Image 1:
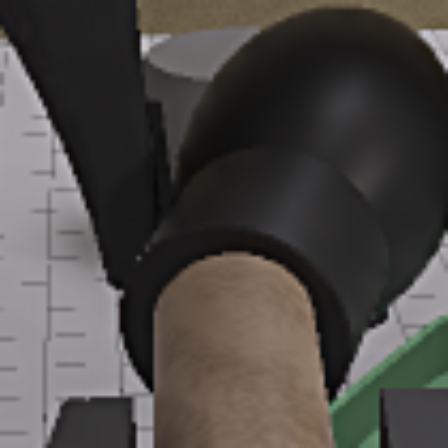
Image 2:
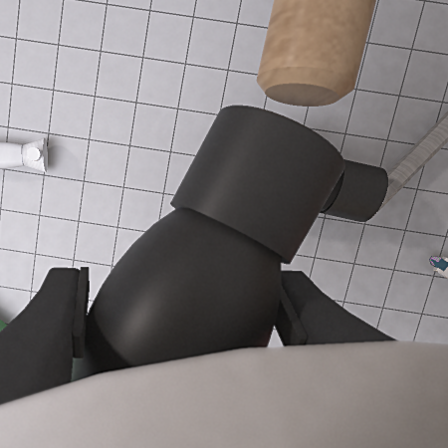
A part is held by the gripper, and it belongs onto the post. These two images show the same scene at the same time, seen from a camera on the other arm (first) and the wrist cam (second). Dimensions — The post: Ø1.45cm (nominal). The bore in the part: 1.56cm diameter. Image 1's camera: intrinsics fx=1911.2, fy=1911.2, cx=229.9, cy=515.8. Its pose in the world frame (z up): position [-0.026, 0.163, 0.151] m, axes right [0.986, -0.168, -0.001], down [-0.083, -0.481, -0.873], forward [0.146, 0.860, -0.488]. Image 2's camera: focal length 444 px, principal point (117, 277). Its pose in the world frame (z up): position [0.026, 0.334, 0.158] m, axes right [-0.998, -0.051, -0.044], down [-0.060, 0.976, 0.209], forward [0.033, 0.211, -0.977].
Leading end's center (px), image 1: (232, 336)
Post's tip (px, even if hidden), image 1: (232, 318)
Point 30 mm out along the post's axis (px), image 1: (221, 182)
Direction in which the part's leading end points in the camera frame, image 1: [-0.26, 0.55, -0.79]
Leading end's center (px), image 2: (279, 140)
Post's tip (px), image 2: (301, 95)
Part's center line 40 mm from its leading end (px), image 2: (167, 343)
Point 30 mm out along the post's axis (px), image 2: (257, 281)
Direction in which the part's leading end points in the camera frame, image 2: [0.47, -0.88, -0.11]
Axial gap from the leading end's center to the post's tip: 6.2 mm
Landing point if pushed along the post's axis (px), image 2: (288, 103)
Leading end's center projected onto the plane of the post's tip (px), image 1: (235, 368)

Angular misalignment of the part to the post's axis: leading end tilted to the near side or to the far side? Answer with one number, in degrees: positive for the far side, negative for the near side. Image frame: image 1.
0

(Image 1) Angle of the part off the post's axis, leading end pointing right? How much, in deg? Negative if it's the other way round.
-17

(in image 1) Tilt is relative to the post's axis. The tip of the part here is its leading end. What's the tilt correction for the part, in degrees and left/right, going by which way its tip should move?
17° right

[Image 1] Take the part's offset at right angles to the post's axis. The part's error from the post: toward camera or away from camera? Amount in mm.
Away from camera, 5.2 mm.

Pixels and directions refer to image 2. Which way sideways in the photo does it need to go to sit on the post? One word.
right
